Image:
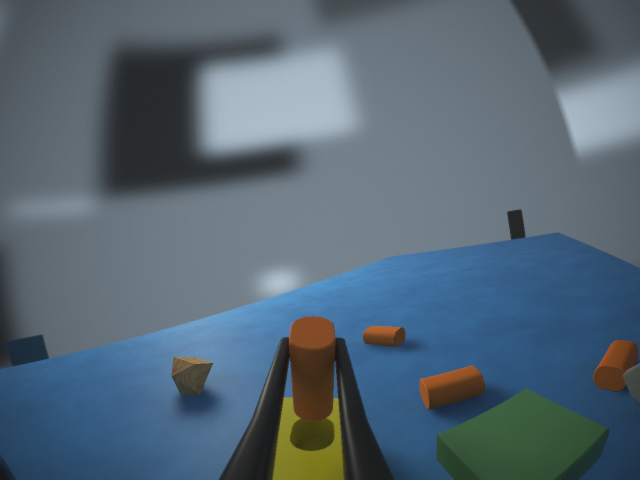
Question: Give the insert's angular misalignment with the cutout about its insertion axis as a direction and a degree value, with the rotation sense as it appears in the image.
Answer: anticlockwise 3 deg
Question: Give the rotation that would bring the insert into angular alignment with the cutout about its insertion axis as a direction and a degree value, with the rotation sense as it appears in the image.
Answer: clockwise 3 deg
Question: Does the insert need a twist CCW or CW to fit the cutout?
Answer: It needs a 3° twist CW.
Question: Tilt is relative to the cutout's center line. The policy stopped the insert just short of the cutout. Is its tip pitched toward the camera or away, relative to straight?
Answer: Its tip is pitched away from the camera.
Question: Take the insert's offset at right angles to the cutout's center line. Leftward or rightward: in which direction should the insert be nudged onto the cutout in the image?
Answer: Leftward
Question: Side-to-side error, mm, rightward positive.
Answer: 1.2 mm
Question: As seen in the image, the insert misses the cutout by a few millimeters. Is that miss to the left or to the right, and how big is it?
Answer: To the right, 1.2 mm
